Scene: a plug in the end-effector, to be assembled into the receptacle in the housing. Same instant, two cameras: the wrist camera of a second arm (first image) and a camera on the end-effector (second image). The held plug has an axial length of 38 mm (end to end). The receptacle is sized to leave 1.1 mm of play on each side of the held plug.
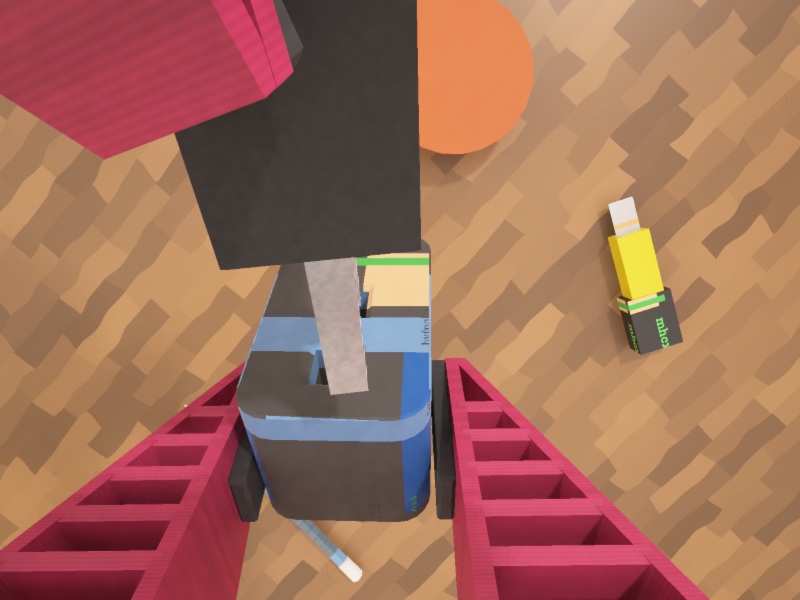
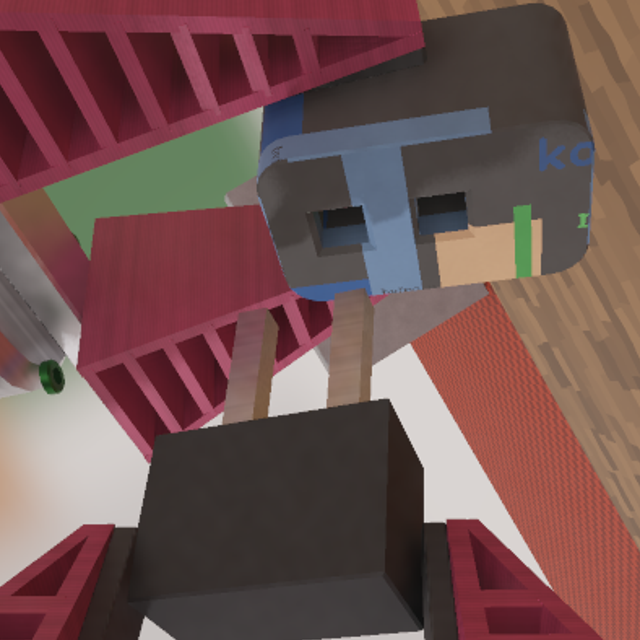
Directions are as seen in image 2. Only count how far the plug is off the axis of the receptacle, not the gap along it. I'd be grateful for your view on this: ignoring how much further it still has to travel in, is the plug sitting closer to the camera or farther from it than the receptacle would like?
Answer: farther

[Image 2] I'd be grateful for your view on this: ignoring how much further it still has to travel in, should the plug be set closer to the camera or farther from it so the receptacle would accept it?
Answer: closer

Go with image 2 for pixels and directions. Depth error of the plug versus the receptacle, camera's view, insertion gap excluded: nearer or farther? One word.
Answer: farther

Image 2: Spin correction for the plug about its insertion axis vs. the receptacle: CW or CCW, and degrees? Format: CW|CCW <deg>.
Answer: CW 9

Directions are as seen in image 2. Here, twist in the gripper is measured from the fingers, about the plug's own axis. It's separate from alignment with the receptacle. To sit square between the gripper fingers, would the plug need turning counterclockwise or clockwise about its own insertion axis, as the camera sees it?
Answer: Clockwise

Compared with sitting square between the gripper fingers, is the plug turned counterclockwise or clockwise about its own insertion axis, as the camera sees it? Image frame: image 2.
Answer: Counterclockwise

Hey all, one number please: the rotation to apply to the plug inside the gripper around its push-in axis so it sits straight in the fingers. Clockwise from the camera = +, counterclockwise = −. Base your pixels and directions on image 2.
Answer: 17°

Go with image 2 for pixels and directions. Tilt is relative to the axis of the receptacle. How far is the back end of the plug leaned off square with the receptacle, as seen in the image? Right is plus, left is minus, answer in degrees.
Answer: -3°

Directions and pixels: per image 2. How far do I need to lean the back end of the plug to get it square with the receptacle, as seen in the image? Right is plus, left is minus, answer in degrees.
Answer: 3°

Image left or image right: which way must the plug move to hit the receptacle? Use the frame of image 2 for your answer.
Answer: Image right

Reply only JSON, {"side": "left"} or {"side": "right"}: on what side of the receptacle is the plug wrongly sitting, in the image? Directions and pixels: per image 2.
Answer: {"side": "left"}
